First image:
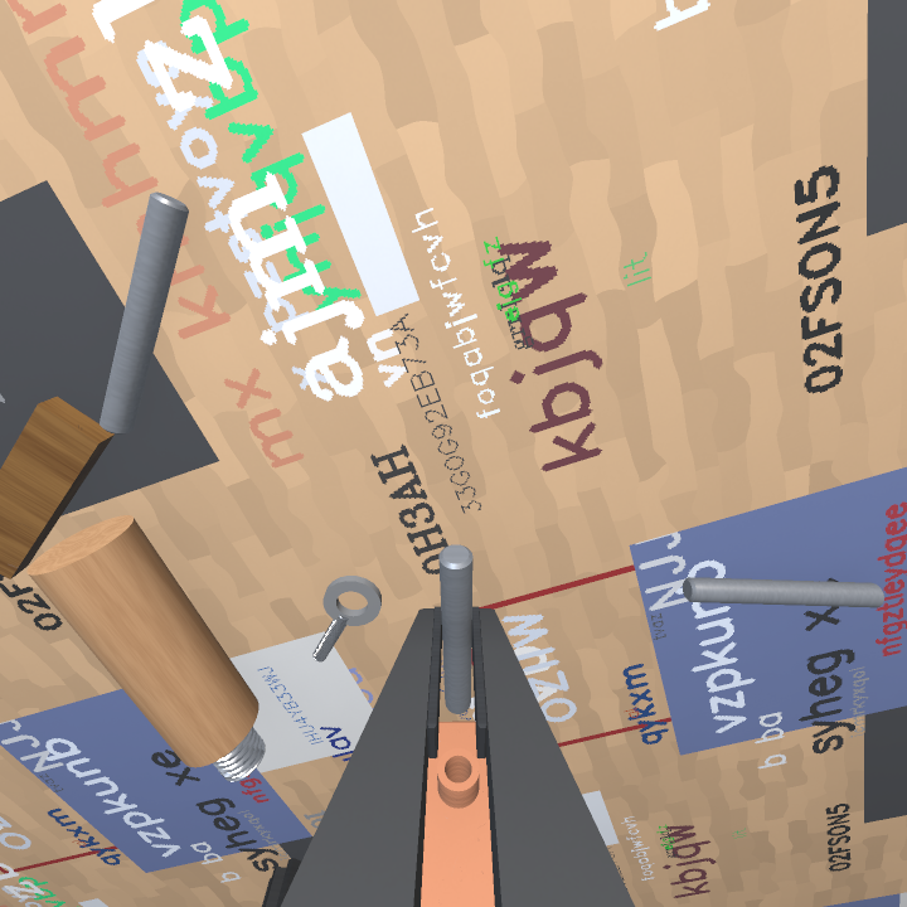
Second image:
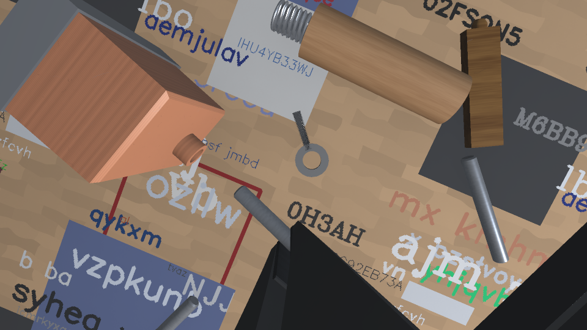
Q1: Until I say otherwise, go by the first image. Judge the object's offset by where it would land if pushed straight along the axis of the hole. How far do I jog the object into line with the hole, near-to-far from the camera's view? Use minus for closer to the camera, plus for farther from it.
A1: -3.5 mm
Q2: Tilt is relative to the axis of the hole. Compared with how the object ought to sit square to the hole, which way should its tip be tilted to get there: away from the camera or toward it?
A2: Toward it
